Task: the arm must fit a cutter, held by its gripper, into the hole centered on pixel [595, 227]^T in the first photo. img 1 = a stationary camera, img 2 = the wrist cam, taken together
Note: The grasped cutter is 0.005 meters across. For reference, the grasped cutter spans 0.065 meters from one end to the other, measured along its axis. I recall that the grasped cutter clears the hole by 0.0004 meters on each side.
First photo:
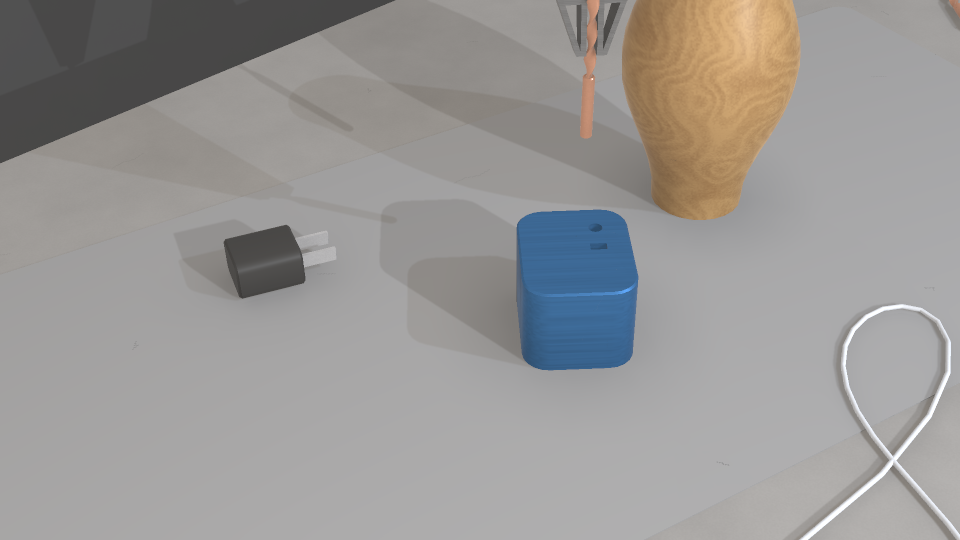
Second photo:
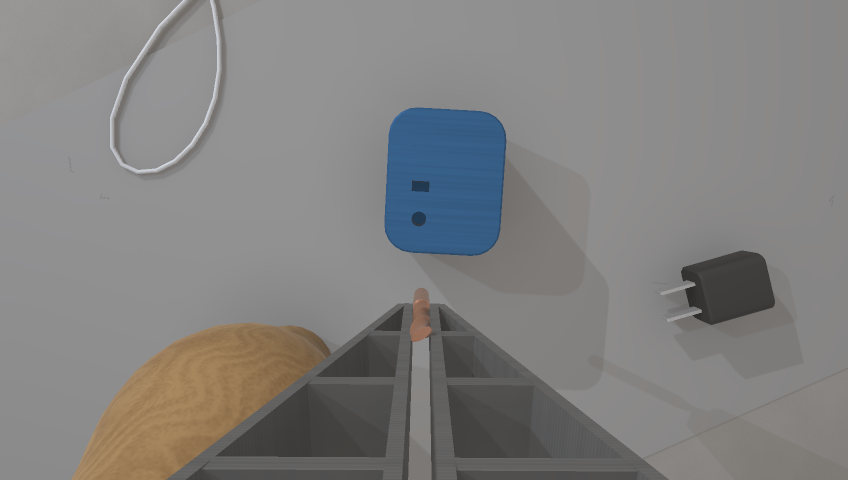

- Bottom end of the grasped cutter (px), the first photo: (585, 135)
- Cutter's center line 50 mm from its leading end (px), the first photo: (591, 30)
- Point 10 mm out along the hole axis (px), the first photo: (596, 207)
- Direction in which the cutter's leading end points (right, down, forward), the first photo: [0.01, 0.74, 0.67]
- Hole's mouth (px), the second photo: (418, 219)
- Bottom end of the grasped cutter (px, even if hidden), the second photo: (421, 294)
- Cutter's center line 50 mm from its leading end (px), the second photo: (421, 321)
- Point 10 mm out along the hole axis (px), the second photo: (418, 220)
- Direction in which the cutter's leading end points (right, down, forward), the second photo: [0.00, -0.02, 1.00]
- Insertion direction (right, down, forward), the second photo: [0.00, -0.09, 1.00]
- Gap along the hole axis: 29.2 mm
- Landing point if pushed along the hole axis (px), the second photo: (421, 280)
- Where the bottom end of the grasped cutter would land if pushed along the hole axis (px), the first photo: (583, 194)
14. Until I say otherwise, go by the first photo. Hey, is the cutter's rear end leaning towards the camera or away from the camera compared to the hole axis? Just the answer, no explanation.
Towards
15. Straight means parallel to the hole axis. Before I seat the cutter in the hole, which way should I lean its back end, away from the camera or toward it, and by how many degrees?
Away from the camera, by 4 degrees.
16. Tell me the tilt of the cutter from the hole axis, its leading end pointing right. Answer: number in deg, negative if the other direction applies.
-1
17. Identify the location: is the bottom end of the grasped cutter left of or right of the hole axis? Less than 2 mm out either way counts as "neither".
Left
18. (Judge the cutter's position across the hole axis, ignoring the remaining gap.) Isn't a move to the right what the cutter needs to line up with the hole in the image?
Yes
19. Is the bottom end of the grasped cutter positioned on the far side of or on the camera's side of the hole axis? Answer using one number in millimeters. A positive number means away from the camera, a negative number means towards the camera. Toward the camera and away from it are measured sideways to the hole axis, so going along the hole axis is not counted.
+23.8
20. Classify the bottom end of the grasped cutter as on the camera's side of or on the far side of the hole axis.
Far side
